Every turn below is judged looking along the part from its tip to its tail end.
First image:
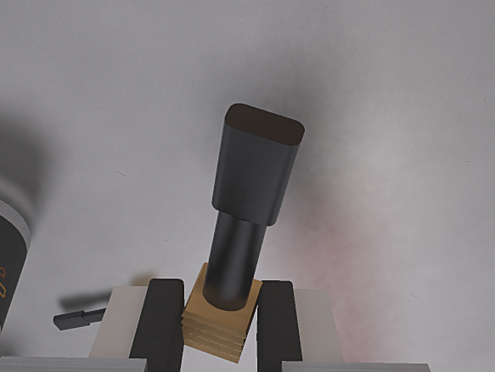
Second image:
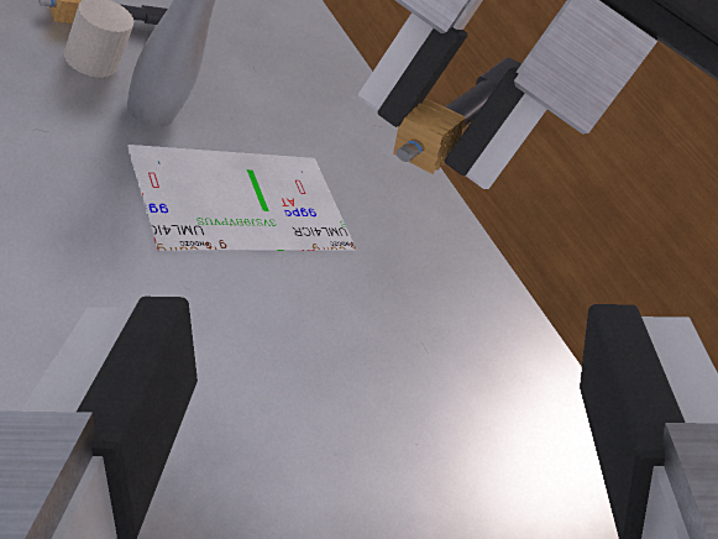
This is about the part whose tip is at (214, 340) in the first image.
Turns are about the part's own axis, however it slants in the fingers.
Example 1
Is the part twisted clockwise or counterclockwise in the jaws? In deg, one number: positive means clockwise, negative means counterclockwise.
-17
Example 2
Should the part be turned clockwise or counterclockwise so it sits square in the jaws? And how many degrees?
clockwise, 17°
